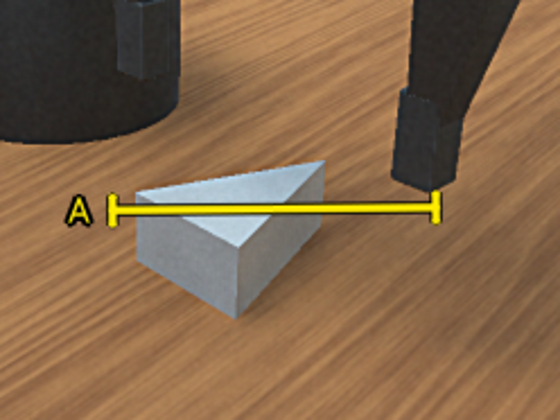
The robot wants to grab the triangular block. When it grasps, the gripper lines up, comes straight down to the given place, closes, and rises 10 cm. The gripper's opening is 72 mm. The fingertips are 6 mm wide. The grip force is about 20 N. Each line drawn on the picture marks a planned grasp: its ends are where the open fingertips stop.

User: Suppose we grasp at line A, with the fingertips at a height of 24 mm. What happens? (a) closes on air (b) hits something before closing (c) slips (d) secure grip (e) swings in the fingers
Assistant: a
